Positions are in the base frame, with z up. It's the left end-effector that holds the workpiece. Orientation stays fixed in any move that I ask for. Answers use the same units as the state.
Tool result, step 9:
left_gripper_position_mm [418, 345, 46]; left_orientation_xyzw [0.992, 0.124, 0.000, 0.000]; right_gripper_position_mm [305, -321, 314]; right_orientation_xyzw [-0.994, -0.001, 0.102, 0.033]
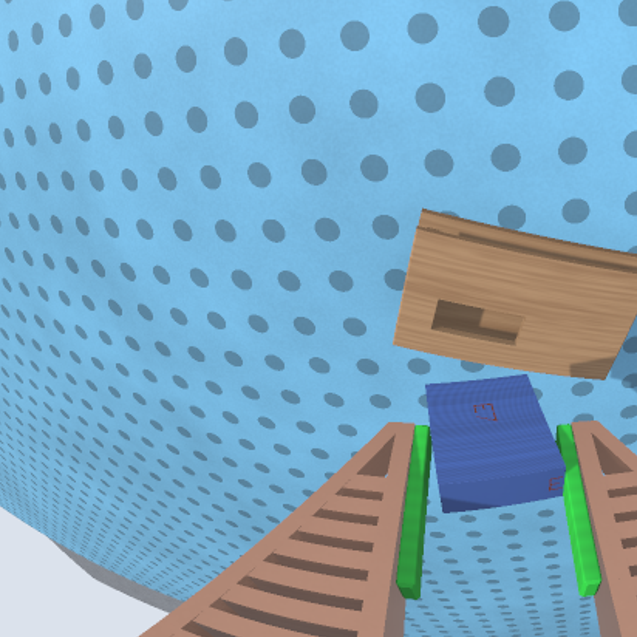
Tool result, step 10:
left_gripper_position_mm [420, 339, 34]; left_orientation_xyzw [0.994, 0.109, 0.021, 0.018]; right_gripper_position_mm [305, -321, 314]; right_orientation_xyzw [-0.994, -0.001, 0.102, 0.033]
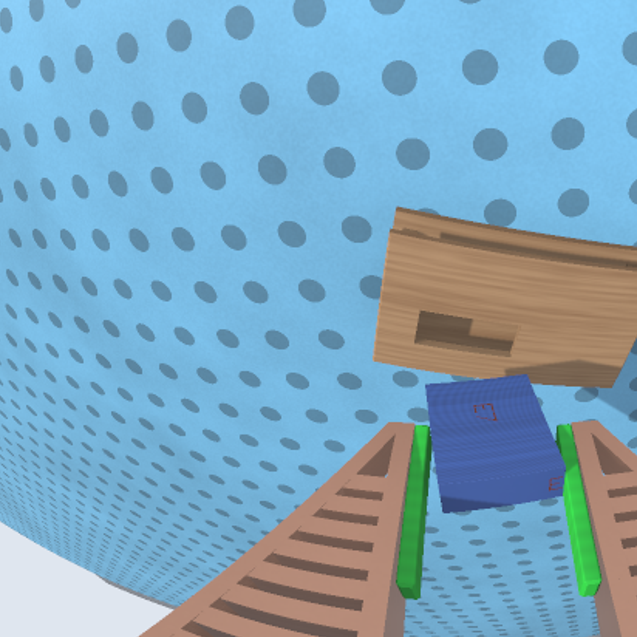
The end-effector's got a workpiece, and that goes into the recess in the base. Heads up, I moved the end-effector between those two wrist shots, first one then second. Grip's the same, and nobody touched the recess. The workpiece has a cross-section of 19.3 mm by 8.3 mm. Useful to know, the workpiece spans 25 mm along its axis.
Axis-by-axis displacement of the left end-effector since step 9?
[2, -6, -12]
